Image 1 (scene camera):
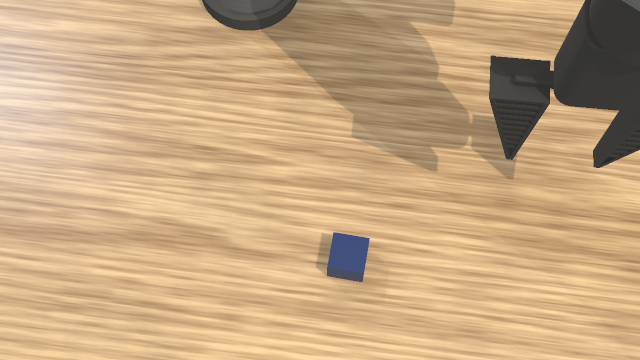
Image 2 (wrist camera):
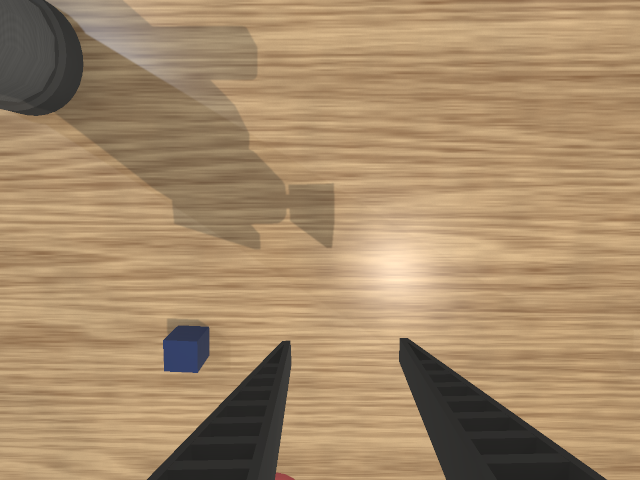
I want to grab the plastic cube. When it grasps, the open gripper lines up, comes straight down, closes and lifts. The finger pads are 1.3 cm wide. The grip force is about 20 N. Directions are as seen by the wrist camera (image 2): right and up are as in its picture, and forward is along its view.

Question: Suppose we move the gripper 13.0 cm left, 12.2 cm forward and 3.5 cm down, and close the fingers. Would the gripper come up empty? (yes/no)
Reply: no

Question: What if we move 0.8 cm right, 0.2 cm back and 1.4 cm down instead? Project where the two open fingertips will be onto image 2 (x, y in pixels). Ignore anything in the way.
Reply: (306, 382) and (416, 379)

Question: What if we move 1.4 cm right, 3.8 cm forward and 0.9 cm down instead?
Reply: (319, 345) and (406, 343)

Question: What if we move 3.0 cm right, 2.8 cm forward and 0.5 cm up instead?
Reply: (345, 326) and (437, 324)

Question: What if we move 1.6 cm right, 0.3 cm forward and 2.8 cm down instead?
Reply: (322, 405) and (428, 402)

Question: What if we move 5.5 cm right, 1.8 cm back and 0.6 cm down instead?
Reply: (410, 379) and (533, 377)

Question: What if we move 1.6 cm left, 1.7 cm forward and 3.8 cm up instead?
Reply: (264, 272) and (361, 270)

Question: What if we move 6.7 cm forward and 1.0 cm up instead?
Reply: (299, 304) and (375, 302)

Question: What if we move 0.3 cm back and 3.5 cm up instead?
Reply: (290, 283) and (400, 280)
